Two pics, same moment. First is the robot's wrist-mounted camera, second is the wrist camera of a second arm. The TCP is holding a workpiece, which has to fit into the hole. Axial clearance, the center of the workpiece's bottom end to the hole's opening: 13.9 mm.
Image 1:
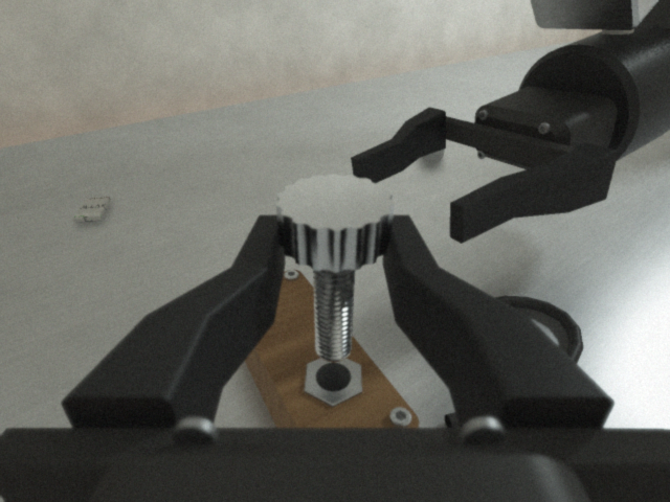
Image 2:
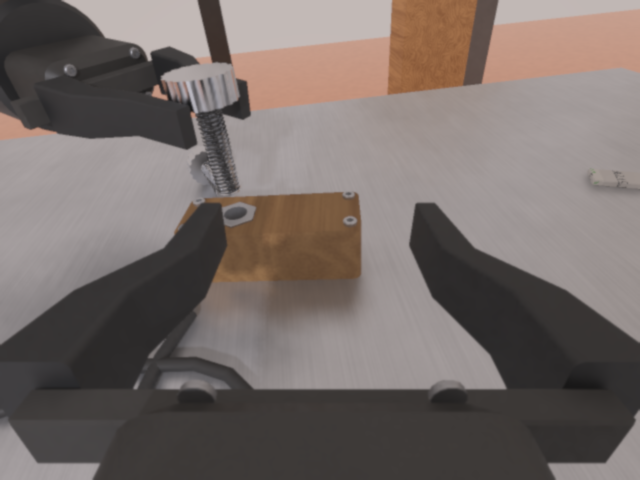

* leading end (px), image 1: (333, 348)
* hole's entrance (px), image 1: (333, 376)
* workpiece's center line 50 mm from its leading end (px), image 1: (334, 214)
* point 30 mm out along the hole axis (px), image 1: (333, 312)
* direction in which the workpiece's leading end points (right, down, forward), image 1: [0.00, 0.81, 0.59]
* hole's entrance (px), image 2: (235, 213)
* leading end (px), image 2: (229, 189)
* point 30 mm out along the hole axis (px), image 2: (221, 159)
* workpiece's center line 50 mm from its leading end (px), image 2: (200, 83)
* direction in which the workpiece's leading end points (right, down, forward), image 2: [0.09, 0.78, 0.62]
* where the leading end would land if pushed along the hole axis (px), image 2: (235, 213)
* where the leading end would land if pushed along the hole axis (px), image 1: (333, 376)
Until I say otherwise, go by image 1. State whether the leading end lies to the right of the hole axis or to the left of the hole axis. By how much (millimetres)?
0.0 mm
